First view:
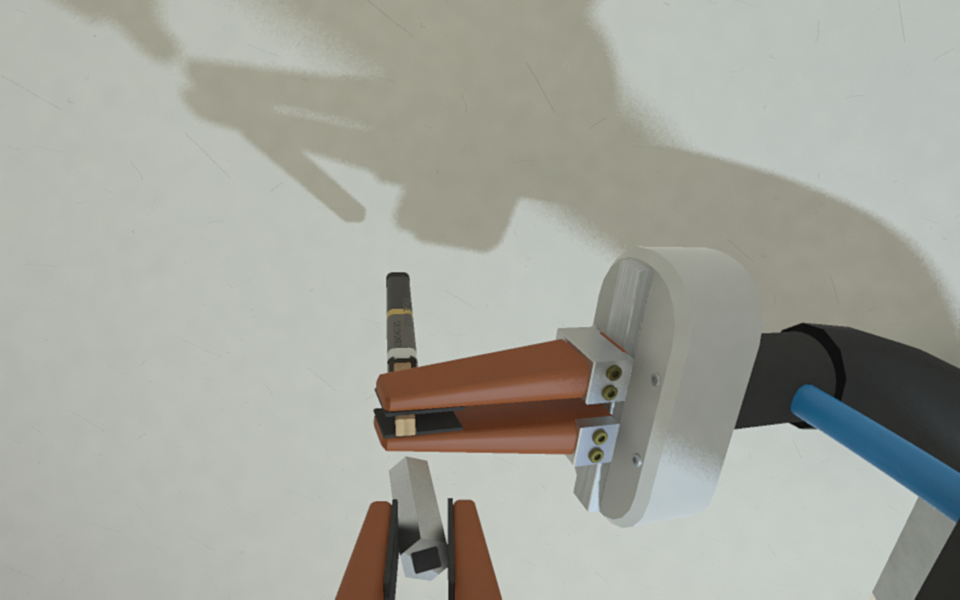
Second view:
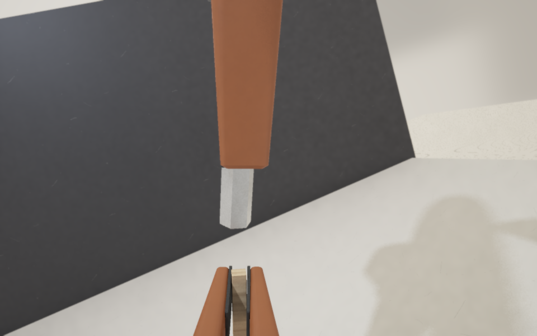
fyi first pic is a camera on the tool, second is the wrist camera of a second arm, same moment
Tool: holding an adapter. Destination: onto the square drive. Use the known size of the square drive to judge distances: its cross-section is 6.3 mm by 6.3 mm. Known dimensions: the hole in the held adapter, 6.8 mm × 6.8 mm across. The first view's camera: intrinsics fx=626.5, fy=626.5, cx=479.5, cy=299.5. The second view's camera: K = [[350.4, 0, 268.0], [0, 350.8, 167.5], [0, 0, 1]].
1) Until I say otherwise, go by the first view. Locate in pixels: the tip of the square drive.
(405, 427)
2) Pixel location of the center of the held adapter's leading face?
(410, 474)
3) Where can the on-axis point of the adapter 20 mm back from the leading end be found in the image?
(418, 517)
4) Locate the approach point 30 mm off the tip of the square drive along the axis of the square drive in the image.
(408, 487)
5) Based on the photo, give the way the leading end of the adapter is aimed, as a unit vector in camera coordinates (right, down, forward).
[-0.21, -0.32, 0.92]
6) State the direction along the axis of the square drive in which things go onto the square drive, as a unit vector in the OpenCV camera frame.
[-0.14, -0.38, 0.91]
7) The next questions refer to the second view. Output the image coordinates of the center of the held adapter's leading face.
(235, 223)
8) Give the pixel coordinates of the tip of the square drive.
(238, 272)
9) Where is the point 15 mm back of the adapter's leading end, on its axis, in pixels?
(236, 189)
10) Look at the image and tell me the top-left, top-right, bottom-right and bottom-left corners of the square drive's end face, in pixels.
(231, 269), (245, 268), (246, 275), (231, 276)
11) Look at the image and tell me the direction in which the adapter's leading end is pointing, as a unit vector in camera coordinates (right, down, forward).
[-0.07, 0.97, 0.24]
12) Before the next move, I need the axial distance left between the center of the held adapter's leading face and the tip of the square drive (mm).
23
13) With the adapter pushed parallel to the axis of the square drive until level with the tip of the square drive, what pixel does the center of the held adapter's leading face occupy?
(236, 273)
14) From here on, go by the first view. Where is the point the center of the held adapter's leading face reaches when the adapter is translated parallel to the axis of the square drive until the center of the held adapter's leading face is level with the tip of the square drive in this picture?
(407, 430)
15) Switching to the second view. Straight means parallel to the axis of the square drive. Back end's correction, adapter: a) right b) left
b
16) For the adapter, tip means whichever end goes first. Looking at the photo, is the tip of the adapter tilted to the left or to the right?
To the left.
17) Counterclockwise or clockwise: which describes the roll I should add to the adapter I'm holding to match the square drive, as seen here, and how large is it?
Clockwise, 10°.
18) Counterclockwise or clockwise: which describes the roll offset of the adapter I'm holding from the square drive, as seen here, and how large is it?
Counterclockwise, 10°.
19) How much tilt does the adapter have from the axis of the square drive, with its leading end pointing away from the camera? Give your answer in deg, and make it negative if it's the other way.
+4
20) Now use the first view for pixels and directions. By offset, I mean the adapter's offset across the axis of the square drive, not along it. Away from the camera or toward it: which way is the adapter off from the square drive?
away
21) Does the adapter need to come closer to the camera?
Yes.
